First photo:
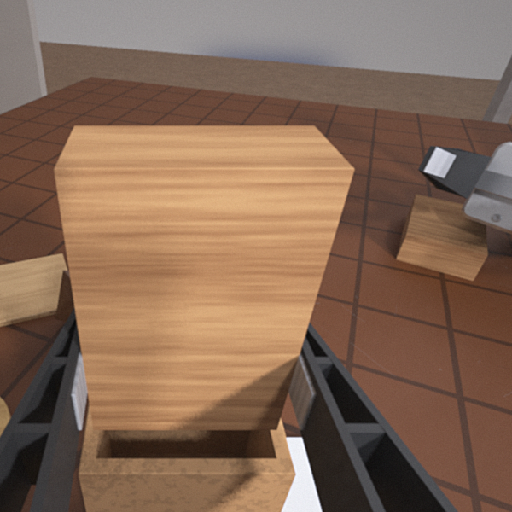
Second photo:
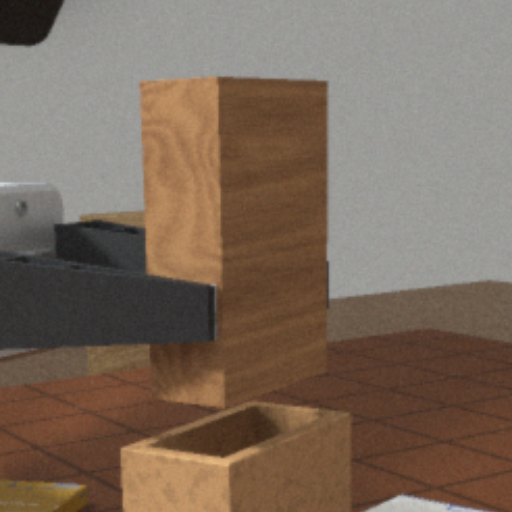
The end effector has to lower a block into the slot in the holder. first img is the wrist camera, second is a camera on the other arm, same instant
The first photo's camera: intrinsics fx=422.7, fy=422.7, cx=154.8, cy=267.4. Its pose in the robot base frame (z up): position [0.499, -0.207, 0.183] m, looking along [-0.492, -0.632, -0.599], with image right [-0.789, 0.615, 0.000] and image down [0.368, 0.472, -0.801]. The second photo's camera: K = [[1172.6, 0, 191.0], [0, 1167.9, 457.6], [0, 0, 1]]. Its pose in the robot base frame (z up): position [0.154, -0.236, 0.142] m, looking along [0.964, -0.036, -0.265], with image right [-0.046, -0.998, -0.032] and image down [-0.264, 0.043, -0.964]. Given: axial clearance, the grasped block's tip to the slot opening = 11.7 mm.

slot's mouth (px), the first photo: (184, 421)
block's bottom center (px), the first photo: (183, 396)
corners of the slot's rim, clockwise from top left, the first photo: (103, 389), (260, 389), (277, 458), (95, 458)
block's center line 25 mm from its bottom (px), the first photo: (186, 335)
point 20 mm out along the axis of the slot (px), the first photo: (187, 379)
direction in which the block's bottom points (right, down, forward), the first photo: [0.00, 0.80, 0.59]
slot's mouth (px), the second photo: (241, 429)
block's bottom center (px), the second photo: (243, 384)
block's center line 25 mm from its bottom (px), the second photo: (241, 286)
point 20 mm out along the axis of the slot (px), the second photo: (239, 352)
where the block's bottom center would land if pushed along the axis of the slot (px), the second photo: (244, 428)
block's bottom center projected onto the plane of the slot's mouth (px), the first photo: (181, 420)
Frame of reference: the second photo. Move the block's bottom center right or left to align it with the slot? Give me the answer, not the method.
left
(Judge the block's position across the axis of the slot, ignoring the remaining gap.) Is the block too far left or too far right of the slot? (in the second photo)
right
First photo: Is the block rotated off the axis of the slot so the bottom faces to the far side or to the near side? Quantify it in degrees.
0 degrees
